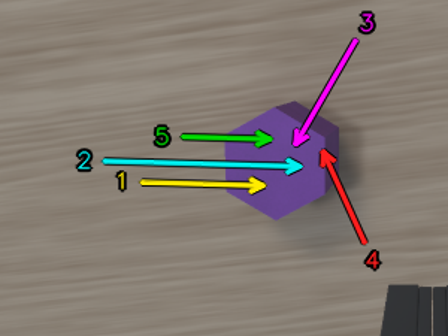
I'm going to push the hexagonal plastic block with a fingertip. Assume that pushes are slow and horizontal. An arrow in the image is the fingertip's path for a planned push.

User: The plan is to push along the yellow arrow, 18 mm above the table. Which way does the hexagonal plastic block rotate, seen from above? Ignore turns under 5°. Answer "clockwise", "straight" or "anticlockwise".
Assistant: anticlockwise
